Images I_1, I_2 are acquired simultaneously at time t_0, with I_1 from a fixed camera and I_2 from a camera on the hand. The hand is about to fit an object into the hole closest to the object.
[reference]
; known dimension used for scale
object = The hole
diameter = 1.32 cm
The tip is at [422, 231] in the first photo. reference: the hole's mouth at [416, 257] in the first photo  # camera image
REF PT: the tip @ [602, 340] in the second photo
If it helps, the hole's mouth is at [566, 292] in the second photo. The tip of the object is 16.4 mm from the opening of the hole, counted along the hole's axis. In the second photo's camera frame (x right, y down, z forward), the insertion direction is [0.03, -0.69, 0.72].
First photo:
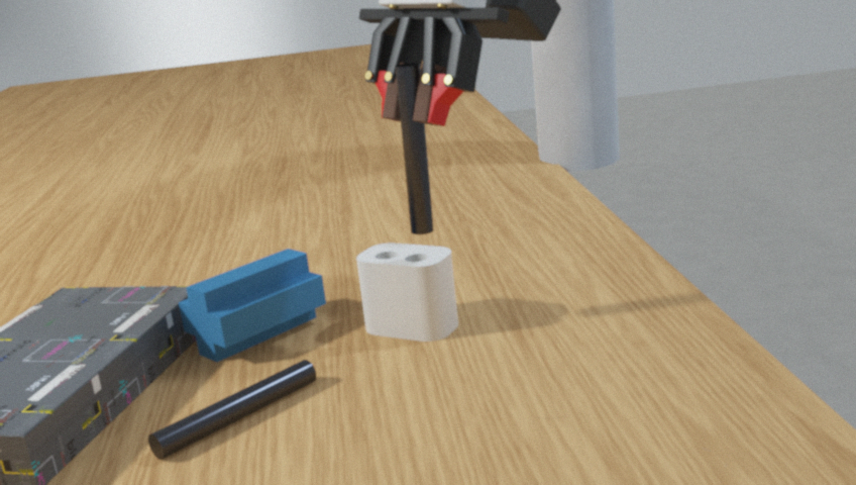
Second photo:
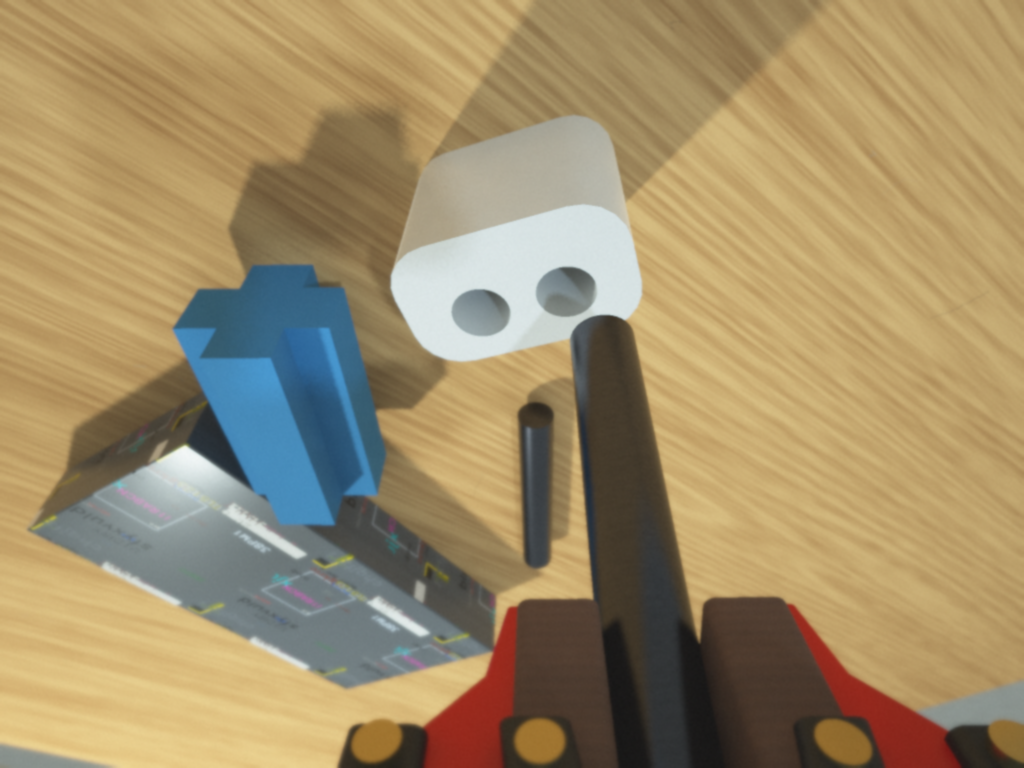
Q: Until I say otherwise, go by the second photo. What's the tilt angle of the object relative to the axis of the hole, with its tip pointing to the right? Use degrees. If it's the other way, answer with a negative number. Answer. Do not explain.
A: -1
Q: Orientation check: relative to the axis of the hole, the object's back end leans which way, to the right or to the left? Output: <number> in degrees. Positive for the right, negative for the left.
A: 1
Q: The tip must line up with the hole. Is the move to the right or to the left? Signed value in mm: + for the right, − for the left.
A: -6.3
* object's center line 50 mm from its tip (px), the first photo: [414, 140]
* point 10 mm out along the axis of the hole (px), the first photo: [414, 240]
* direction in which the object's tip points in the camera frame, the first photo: [0.08, 0.94, 0.33]
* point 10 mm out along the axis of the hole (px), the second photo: [568, 321]
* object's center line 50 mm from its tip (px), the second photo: [636, 572]
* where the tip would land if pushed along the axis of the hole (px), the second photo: [596, 290]
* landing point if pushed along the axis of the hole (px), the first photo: [425, 259]
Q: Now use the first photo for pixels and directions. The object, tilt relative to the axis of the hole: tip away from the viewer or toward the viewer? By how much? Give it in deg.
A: away, 1 degree
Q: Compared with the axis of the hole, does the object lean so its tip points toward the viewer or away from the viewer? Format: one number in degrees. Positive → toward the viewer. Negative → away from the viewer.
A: -1
